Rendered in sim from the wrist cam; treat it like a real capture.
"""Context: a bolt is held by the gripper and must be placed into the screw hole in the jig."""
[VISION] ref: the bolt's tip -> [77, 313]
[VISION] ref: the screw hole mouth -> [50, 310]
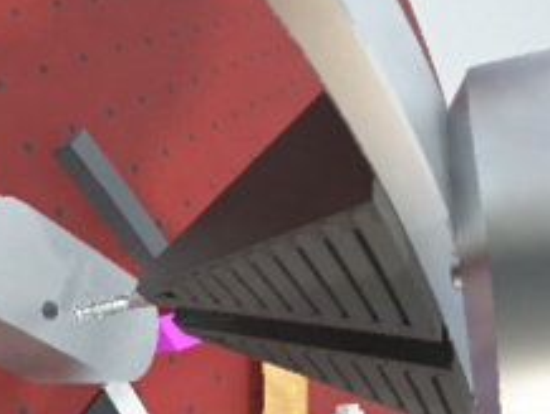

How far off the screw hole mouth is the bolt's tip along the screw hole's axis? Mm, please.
7 mm

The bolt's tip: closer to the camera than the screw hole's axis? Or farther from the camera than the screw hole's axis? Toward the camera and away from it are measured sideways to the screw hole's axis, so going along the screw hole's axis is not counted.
Farther

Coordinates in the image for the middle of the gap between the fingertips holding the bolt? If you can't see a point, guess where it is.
[164, 304]

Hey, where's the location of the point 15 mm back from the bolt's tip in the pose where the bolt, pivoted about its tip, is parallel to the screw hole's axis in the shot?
[125, 307]

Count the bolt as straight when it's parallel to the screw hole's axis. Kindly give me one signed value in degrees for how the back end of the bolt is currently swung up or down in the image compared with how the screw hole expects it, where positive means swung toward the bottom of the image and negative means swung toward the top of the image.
-4°

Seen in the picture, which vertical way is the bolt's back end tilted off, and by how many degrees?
Up, 4°

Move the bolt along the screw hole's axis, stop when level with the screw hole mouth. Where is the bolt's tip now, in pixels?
[58, 316]

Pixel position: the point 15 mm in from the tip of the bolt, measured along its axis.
[125, 303]
